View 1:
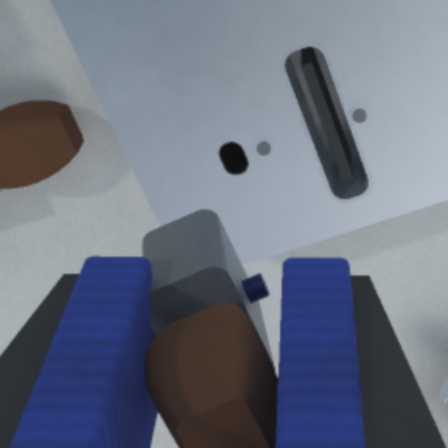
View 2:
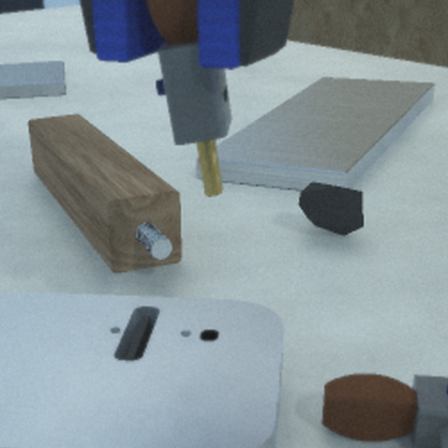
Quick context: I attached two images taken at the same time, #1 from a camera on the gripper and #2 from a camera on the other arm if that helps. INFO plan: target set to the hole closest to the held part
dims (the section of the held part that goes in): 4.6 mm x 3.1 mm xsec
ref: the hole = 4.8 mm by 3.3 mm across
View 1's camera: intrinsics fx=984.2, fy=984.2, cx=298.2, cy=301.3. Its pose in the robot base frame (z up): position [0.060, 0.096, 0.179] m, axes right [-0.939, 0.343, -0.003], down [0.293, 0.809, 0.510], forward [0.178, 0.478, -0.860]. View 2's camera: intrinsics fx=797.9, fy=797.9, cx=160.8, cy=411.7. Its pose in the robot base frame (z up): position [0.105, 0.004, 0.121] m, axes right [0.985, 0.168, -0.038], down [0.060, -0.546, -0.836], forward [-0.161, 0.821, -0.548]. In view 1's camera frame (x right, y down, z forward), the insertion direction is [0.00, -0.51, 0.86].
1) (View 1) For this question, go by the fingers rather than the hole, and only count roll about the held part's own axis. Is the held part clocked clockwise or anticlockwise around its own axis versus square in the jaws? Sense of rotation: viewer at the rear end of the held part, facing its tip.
anticlockwise
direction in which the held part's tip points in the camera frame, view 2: [0.19, 0.83, 0.52]
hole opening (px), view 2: (209, 335)
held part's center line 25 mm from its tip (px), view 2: (188, 38)
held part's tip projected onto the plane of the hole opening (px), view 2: (214, 343)
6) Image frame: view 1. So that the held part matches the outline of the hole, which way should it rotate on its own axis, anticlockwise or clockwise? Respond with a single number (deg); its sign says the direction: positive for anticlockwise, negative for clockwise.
-2
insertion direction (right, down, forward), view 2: [0.04, 0.84, 0.55]
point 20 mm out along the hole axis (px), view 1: (224, 219)
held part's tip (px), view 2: (214, 192)
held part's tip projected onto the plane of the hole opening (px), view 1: (216, 142)
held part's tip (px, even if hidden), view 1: (197, 236)
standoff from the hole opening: 29.8 mm
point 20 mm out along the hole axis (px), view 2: (208, 239)
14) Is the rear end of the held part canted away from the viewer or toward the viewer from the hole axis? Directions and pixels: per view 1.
toward
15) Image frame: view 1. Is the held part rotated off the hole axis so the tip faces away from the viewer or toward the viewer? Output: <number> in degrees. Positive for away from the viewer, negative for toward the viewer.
+5
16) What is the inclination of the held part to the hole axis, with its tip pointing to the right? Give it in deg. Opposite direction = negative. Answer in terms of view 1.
-7
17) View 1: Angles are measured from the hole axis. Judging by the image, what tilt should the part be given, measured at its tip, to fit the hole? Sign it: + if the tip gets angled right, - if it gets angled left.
7°
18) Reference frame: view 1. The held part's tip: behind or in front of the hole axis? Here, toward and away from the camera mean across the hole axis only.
in front
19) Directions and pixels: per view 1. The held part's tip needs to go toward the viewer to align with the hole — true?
no
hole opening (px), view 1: (233, 158)
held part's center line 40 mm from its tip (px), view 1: (222, 430)
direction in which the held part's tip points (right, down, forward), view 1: [-0.14, -0.45, 0.88]
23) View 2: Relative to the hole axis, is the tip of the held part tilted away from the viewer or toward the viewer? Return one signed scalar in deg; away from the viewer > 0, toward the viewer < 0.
-1
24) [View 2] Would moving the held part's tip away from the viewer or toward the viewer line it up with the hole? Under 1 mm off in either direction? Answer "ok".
away
